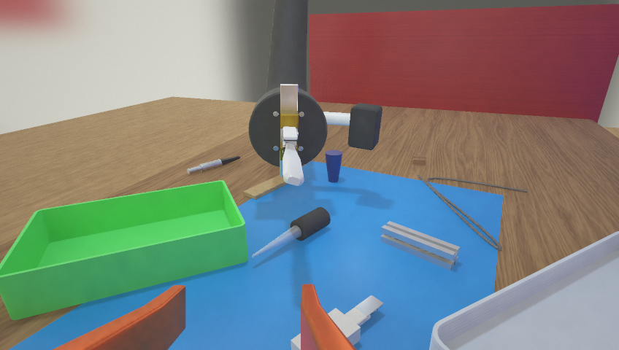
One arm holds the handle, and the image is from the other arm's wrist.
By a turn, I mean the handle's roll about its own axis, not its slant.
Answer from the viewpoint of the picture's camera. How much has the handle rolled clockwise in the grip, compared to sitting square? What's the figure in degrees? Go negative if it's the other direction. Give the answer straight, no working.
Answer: 16
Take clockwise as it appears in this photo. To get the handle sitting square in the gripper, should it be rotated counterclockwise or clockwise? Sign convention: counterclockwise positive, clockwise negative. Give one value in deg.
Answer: 16
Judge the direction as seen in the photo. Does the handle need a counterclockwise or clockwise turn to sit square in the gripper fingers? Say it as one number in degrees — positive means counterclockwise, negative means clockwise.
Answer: 16
